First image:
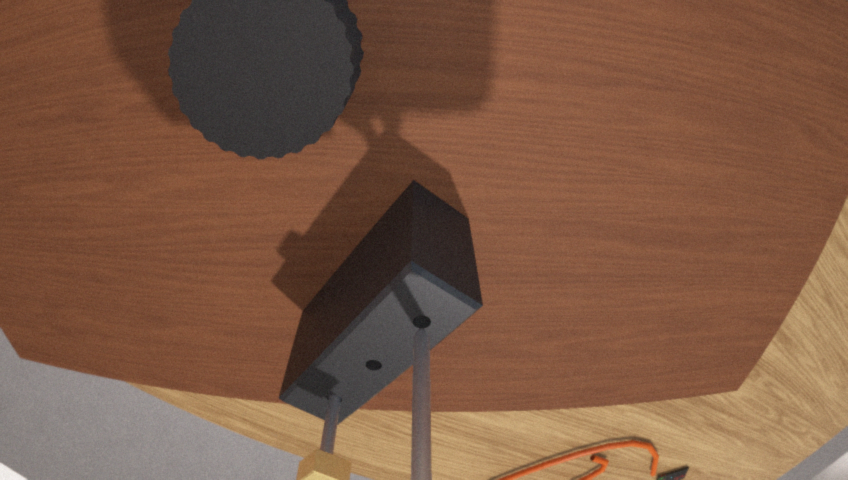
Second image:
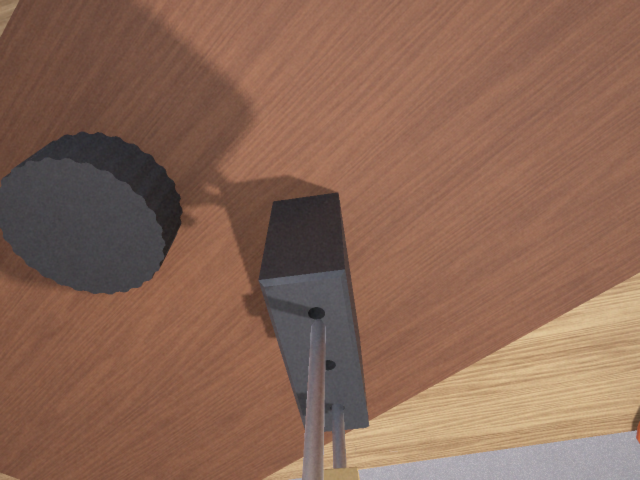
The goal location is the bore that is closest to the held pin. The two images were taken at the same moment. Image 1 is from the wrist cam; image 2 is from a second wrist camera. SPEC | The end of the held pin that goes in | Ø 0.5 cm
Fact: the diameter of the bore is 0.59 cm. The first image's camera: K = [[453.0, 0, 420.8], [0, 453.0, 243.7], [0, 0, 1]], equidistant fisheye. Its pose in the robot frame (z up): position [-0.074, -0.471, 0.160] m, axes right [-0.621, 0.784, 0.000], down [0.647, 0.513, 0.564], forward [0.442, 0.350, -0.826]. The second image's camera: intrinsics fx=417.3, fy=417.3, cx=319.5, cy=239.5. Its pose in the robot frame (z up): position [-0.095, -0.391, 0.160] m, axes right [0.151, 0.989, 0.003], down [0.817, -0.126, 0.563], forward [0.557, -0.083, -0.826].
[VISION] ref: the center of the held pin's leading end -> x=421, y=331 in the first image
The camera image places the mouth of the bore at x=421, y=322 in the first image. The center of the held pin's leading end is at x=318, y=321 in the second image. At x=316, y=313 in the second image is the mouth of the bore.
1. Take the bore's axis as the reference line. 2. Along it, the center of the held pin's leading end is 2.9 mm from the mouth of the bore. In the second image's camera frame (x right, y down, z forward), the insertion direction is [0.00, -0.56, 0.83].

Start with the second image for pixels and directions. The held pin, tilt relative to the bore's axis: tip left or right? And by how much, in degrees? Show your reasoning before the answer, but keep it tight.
Tip at x=318, y=321
50 mm back along its center line: x=313, y=468
If it were straight, that would be at x=318, y=471
The difference has a component of 5.8 px left
At about 4.16 px/mm, that's 5.8 / 4.16 = 1.4 mm
Its rear end leans asin(1.4 / 50) = 2° that way, so its tip points right
=> 2° right

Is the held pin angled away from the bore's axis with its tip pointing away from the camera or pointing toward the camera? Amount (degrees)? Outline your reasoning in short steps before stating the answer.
If it were straight, the held pin would be seen about 45° from end-on
It's seen about 44° from end-on
Its rear end leans 45 - 44 = 1° toward the camera, so its tip points away from the camera
=> 1° away

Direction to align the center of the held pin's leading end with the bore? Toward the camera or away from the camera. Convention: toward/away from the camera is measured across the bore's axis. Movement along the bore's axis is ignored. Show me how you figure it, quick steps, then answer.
The second image: tip at x=318, y=321, bore at x=316, y=313
The first image: tip at x=421, y=331, bore at x=421, y=322
Let g be the gap along the axis, d the offset away from the second image's camera, and s the offset to the right in the second image
s ≈ 0.7 mm
In the second image it looks 2.6 mm out along the axis: 0.7 g + 0.72 d = 2.6
In the first image it looks -0.1 mm across the axis (right is positive): -0.74 d + 0.68 s = -0.1
Solving: g = 2.9 mm, d = 0.8 mm
=> Toward
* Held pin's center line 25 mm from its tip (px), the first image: x=421, y=392
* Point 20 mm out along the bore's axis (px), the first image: x=421, y=369
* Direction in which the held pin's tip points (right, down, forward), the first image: [0.00, -0.53, 0.85]
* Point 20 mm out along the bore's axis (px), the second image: x=316, y=359
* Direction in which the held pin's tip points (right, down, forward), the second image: [0.02, -0.54, 0.84]
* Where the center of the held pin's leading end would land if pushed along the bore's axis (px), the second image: x=318, y=315
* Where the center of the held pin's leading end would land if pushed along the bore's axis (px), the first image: x=421, y=324

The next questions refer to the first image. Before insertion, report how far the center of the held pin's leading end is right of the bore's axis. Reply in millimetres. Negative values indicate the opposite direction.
-0.1
